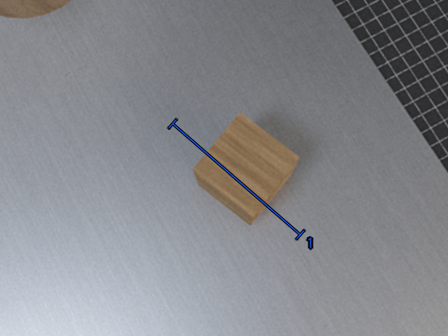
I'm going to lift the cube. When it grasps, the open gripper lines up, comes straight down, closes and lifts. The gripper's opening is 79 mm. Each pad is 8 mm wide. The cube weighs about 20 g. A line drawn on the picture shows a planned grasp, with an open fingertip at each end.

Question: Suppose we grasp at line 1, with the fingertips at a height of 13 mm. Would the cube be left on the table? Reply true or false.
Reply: false
